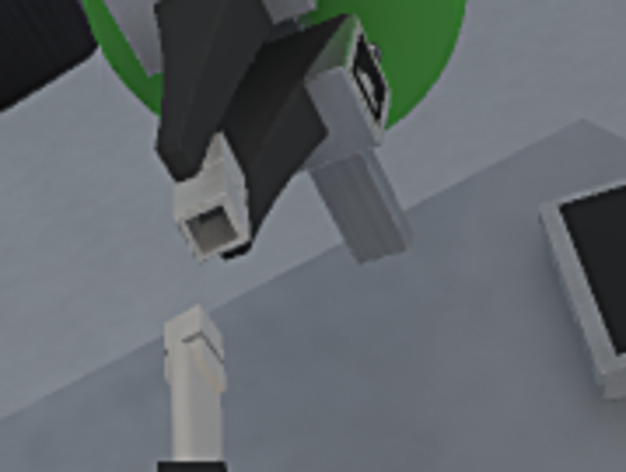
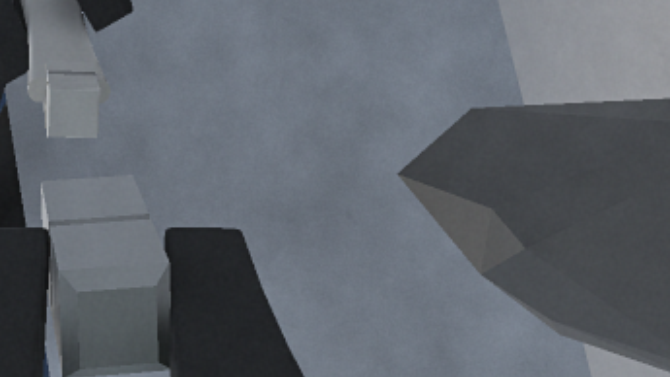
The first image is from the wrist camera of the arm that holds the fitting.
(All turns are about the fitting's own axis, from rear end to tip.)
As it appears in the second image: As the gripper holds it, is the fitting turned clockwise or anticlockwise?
clockwise
